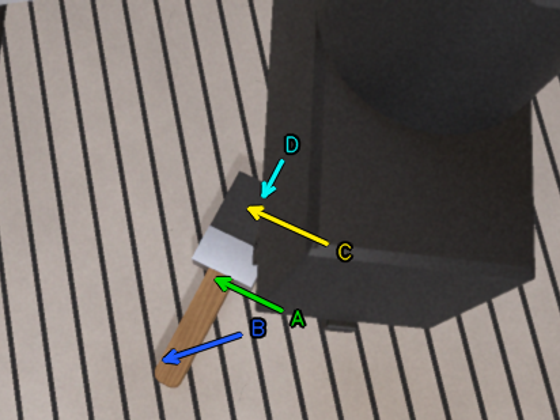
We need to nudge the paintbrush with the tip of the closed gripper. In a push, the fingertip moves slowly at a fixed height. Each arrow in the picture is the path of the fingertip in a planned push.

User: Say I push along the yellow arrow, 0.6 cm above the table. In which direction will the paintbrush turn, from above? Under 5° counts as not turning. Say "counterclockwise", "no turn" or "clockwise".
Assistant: counterclockwise
